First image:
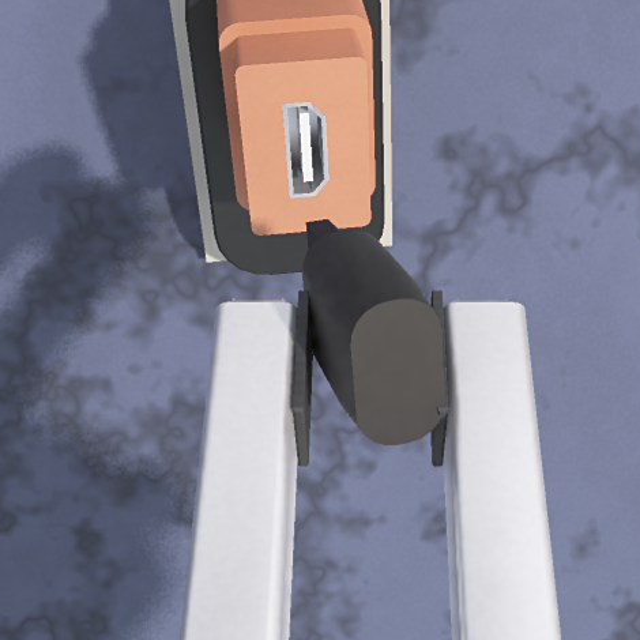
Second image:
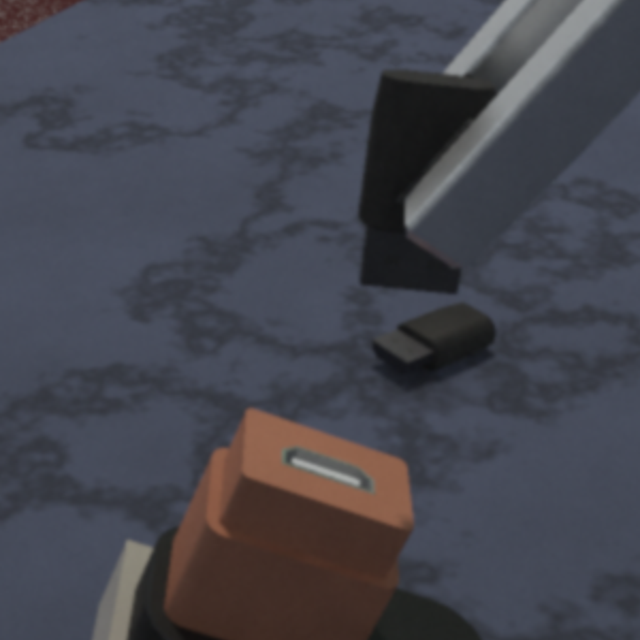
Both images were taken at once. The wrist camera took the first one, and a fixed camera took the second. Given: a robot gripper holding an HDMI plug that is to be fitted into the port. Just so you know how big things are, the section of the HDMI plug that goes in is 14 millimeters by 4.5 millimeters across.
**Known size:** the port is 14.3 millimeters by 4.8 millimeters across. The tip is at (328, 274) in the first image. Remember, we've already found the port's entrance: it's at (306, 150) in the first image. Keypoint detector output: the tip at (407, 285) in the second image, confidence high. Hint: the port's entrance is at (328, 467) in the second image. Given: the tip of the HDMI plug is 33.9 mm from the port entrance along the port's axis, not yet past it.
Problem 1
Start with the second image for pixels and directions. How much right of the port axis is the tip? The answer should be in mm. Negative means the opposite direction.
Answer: -1.7

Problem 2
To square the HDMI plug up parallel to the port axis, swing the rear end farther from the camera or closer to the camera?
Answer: closer

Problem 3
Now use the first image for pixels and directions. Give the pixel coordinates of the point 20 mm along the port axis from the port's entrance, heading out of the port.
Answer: (319, 224)

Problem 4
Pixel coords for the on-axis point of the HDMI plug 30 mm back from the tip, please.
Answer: (398, 373)

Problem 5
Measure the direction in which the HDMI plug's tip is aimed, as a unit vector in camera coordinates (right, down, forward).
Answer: [-0.26, -0.38, 0.89]

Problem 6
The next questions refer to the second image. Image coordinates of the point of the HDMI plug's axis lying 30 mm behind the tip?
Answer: (437, 79)

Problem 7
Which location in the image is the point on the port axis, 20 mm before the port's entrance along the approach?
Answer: (379, 365)

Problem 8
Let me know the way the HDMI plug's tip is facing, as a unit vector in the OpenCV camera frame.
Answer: [-0.11, 0.94, 0.31]

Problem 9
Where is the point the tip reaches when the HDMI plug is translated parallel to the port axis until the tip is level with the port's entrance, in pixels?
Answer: (317, 464)

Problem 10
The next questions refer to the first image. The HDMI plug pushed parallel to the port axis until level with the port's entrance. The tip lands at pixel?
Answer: (305, 139)
